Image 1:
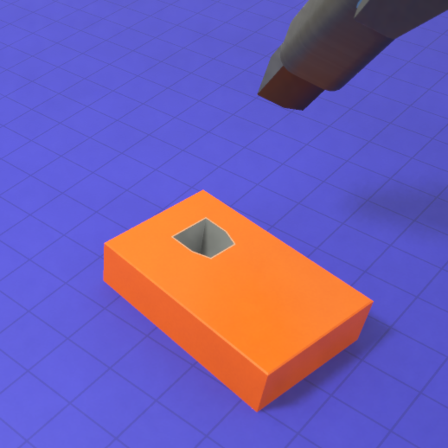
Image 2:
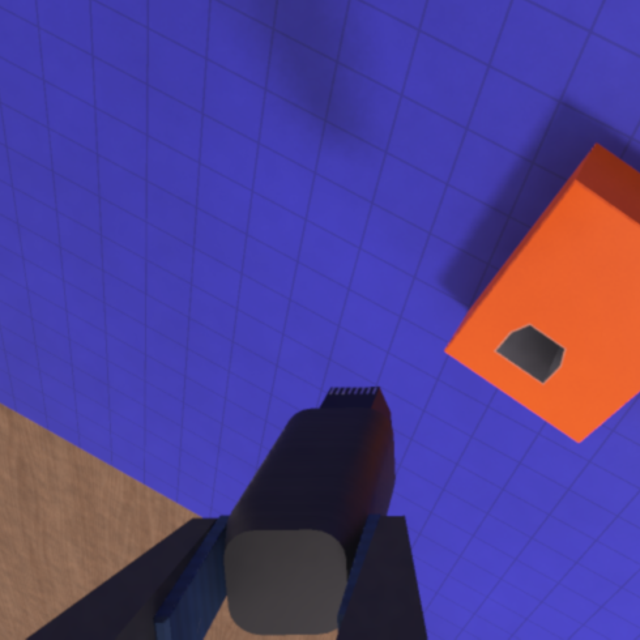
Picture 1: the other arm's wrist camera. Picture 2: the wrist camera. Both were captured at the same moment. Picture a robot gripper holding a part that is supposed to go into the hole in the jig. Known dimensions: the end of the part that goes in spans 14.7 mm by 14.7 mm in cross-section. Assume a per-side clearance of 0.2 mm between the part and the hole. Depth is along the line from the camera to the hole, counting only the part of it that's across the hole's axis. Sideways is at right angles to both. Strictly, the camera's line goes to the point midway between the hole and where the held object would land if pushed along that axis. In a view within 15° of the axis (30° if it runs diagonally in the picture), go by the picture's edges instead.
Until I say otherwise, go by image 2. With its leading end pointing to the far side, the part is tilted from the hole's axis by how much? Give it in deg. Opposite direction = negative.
31
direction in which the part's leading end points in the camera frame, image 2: [-0.01, -0.21, 0.98]
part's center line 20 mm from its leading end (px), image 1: (324, 46)
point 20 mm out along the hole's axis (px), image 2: (505, 408)
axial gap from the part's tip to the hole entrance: 43 mm
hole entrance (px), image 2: (533, 352)
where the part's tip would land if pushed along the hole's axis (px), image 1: (259, 202)
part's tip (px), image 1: (285, 86)
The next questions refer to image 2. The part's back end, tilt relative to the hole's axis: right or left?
right
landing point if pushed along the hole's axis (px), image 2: (441, 295)
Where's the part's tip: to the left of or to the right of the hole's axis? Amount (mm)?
27 mm left
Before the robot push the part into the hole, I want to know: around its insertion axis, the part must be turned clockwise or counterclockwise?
Clockwise
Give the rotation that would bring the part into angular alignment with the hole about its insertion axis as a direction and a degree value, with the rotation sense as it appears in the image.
clockwise 33 deg
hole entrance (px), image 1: (205, 239)
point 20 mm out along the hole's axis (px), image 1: (213, 189)
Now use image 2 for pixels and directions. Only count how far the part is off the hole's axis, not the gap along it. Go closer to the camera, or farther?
Farther.
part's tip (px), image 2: (357, 419)
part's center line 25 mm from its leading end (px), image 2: (331, 477)
